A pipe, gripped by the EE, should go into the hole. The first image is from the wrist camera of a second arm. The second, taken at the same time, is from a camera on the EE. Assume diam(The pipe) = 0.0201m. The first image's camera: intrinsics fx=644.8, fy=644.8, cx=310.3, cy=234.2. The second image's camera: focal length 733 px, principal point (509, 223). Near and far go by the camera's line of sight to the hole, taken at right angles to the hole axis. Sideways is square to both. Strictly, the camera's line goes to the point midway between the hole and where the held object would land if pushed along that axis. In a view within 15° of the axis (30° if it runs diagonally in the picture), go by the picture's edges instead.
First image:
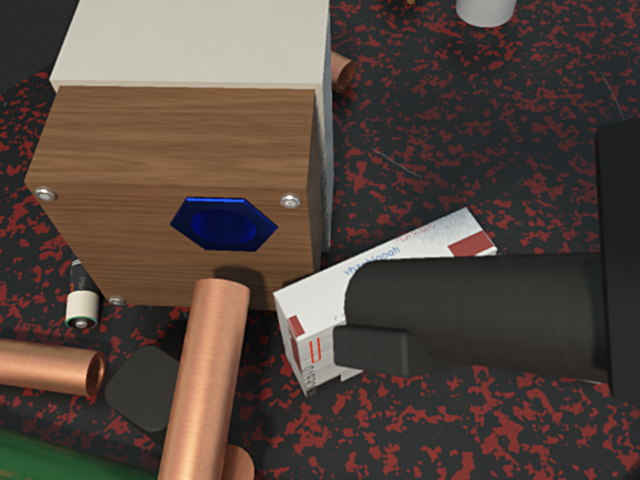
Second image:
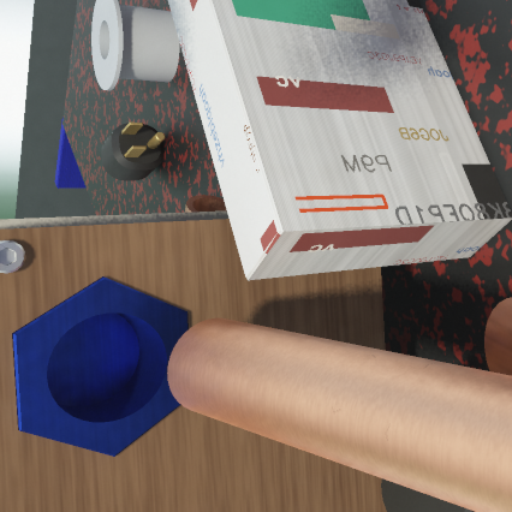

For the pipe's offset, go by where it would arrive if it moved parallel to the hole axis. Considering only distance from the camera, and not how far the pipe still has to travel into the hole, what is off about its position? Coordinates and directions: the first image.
It is too far from the camera
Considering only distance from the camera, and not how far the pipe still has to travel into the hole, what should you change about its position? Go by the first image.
Move it closer to the camera
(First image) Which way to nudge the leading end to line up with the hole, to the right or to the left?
left
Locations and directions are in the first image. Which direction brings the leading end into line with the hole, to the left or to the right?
left
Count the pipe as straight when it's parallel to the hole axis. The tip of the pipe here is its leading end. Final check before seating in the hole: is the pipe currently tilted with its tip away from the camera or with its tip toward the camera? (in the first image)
It is tilted with its tip 10° toward the camera.
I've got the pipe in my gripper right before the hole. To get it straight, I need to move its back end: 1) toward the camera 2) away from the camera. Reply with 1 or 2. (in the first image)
1
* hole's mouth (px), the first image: (223, 227)
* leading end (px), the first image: (223, 287)
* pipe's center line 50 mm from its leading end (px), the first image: (198, 430)
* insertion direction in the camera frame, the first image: [0.07, -0.85, 0.53]
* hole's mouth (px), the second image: (109, 367)
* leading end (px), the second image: (213, 364)
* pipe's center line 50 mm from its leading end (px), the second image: (371, 408)
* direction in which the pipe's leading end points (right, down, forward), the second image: [-0.79, -0.03, 0.61]
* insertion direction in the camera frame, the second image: [-0.67, 0.02, 0.74]
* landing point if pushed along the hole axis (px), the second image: (187, 356)
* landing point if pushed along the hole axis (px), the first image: (228, 250)
